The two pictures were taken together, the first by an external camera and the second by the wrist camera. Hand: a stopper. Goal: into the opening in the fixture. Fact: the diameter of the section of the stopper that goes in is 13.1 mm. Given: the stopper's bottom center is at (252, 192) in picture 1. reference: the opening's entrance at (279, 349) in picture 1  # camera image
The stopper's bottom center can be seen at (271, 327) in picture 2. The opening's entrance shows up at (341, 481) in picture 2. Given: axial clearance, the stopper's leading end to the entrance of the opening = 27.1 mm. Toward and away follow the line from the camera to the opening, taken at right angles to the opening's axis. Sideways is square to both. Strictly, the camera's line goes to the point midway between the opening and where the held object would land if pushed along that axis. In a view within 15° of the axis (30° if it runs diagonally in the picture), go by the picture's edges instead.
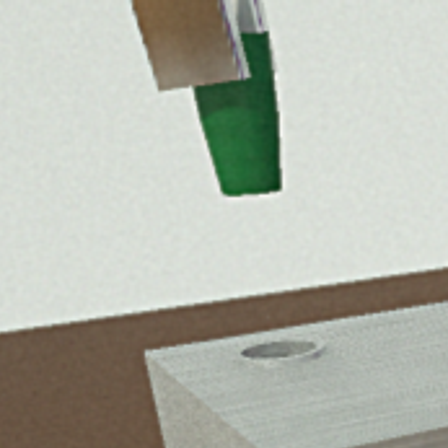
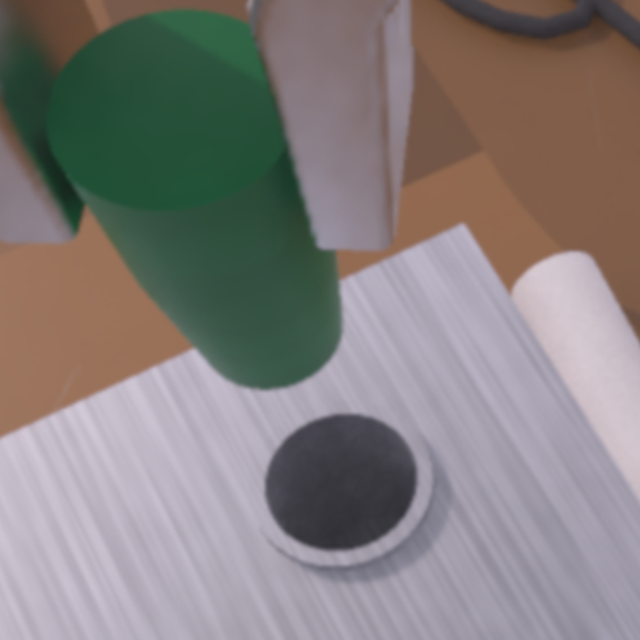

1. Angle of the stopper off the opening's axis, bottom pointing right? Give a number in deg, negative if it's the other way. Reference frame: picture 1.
0
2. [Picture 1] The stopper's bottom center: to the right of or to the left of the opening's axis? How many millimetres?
0 mm
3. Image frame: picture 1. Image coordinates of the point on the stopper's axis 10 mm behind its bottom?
(241, 129)
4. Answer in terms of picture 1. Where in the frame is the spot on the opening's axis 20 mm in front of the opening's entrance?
(259, 235)
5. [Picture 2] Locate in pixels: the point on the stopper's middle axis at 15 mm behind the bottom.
(217, 205)
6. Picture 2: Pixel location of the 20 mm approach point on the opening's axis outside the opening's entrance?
(293, 374)
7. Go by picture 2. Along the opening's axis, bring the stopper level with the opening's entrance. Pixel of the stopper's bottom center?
(341, 481)
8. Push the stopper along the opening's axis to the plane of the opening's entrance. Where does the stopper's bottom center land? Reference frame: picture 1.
(279, 349)
